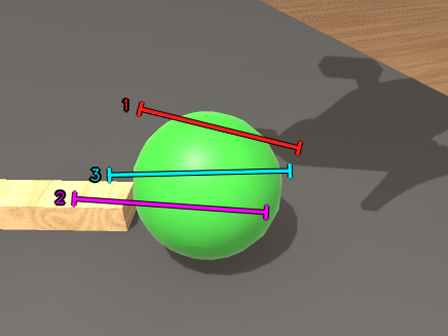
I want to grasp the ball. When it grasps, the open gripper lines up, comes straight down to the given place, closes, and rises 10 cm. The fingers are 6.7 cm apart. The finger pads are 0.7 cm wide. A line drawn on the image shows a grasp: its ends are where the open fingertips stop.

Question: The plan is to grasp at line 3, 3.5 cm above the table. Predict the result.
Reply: It's held firmly, and lifts cleanly.
